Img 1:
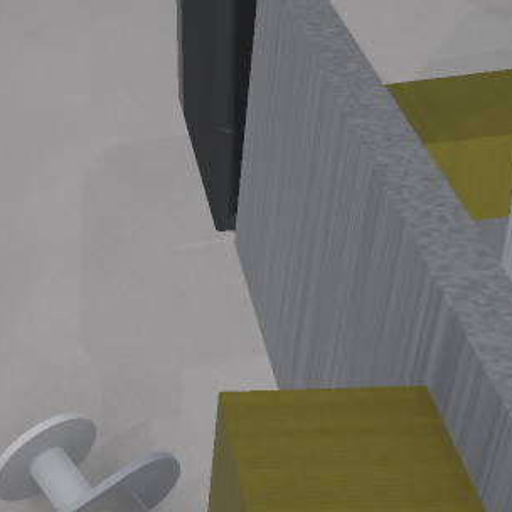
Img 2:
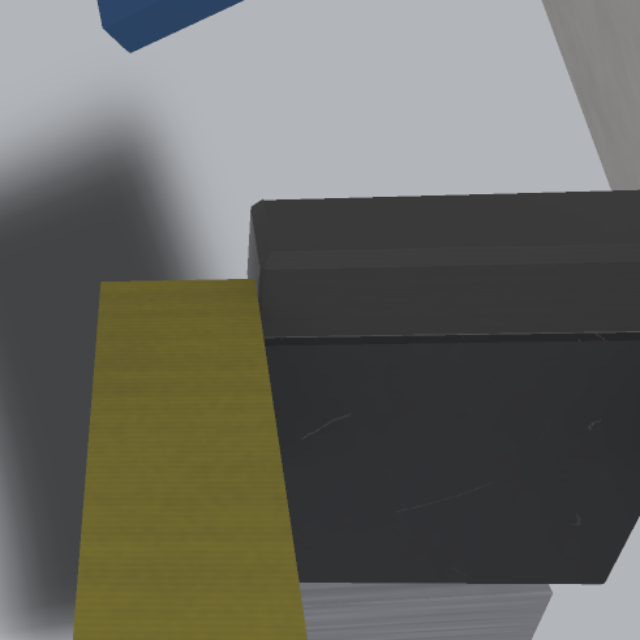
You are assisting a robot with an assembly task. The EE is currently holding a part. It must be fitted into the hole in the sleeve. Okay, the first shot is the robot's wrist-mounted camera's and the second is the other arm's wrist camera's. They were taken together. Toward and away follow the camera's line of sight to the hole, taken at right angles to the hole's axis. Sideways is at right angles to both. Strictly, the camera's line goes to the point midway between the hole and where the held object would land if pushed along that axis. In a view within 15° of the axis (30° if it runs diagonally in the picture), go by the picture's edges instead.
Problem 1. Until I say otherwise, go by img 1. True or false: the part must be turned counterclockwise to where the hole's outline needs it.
True
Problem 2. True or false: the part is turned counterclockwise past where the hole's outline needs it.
False
